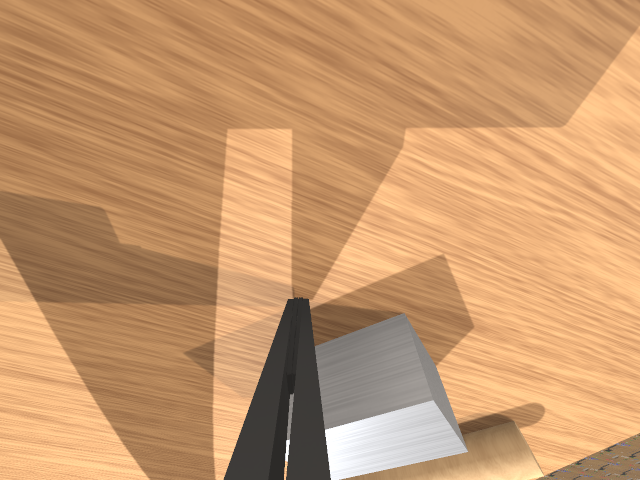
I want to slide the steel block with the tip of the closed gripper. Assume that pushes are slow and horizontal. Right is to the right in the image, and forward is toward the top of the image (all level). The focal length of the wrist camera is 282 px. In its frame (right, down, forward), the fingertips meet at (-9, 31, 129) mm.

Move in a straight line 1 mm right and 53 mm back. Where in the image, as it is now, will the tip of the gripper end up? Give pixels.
(304, 374)

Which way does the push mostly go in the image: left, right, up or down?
down

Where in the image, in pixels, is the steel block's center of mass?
(361, 401)

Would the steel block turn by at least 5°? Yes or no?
Yes

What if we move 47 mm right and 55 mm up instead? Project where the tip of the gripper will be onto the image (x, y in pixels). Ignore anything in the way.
(447, 444)

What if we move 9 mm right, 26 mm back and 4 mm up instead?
(318, 350)
